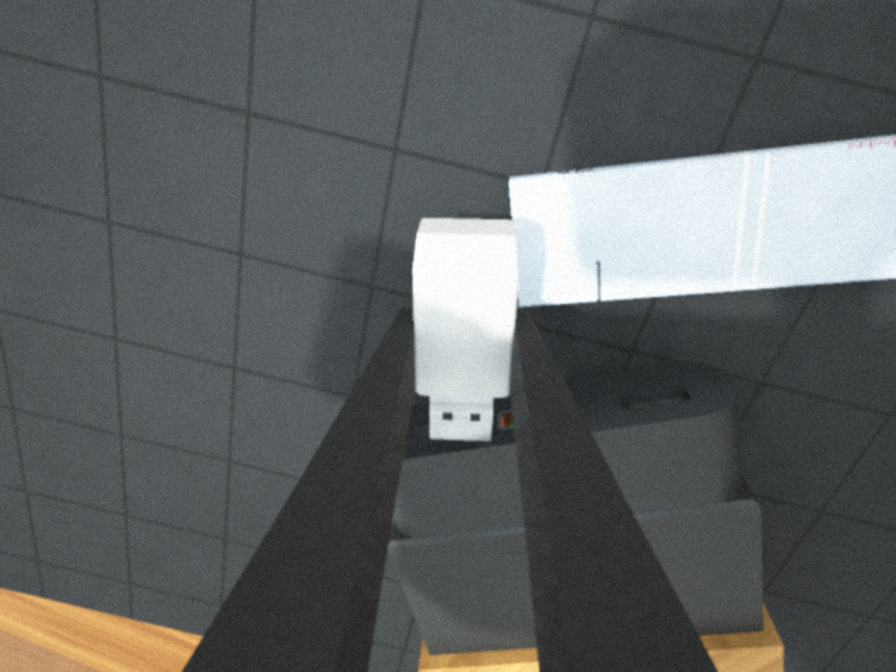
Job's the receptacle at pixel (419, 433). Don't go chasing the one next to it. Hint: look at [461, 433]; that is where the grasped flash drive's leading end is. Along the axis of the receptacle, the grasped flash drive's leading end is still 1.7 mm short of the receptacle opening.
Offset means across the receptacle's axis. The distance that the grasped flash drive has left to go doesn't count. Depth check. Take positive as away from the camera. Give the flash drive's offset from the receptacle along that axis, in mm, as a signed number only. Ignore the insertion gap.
-7.6

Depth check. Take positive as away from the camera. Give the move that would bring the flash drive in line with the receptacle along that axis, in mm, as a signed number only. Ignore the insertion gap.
+7.6

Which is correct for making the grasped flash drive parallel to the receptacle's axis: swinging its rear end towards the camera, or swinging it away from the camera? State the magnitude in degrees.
away, 6°

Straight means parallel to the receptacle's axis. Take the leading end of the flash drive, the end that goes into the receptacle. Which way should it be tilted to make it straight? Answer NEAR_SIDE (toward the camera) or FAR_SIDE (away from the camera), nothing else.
NEAR_SIDE

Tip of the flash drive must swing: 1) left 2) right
2

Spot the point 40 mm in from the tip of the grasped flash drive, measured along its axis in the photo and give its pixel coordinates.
[467, 239]

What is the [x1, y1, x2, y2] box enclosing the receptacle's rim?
[388, 421, 449, 445]

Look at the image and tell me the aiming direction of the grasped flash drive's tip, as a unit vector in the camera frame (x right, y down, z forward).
[-0.01, 0.89, 0.46]

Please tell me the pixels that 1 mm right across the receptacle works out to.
4.7

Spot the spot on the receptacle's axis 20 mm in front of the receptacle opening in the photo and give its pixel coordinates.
[392, 351]

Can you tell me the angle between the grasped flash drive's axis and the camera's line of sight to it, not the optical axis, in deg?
53°

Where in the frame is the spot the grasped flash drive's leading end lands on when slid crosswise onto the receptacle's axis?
[417, 426]

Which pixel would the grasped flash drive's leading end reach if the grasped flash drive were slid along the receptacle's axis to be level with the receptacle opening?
[463, 440]
